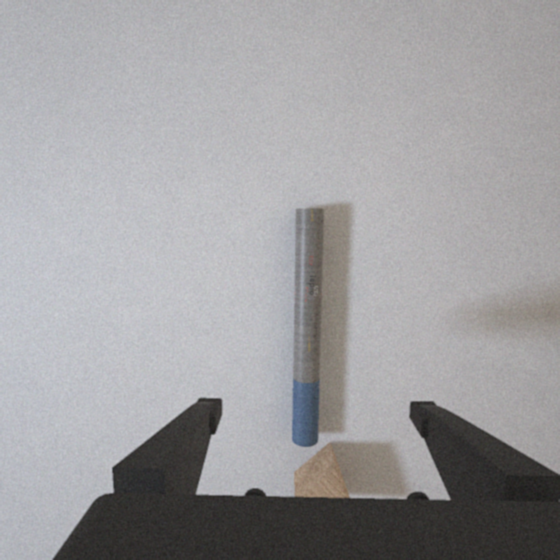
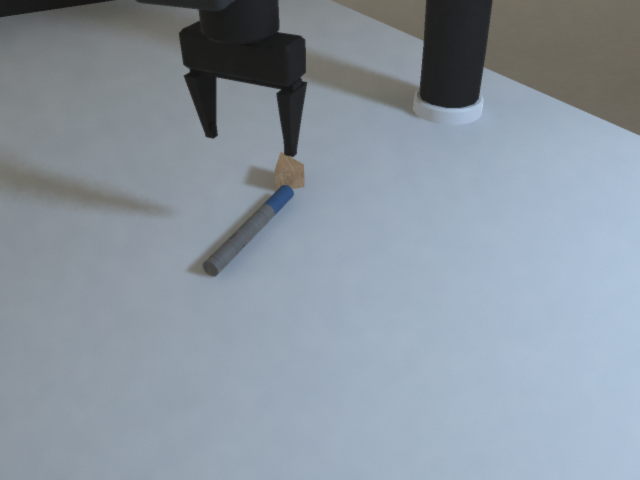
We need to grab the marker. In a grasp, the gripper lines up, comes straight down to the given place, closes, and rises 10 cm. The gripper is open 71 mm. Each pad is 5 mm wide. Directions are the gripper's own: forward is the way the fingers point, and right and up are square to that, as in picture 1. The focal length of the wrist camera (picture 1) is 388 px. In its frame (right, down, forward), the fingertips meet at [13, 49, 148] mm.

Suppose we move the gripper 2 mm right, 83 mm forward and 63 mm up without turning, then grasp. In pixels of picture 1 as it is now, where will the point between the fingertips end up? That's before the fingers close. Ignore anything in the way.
[311, 236]

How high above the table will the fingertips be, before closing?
9 mm

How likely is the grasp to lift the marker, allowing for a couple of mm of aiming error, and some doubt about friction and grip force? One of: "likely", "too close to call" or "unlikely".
too close to call
